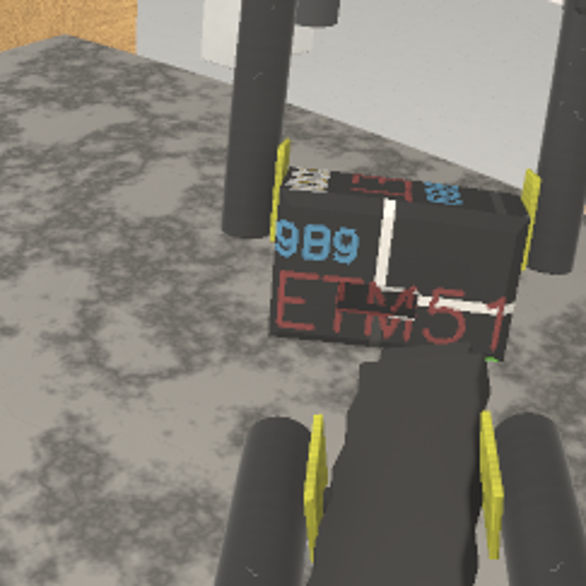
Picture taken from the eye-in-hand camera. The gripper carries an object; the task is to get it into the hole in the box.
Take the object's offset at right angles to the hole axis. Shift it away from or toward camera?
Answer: Toward

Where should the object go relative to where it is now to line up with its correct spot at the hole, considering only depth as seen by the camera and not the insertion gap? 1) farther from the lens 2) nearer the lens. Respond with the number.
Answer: 2

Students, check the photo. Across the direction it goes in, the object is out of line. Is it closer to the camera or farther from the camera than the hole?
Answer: Farther

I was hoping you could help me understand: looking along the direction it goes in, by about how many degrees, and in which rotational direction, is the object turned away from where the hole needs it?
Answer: 17° counterclockwise

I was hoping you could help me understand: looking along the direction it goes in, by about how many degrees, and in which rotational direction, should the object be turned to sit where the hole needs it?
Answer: 17° clockwise

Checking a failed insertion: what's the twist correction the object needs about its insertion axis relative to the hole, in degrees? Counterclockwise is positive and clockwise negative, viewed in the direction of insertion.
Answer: -17°

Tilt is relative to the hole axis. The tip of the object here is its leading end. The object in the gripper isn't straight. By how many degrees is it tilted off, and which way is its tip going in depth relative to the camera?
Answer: 9°, tip toward the camera

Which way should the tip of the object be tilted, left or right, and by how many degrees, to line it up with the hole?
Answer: Left, 7 degrees

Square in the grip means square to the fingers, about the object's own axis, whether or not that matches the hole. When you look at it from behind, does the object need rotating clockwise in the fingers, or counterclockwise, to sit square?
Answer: clockwise

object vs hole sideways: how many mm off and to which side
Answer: 8.4 mm, right
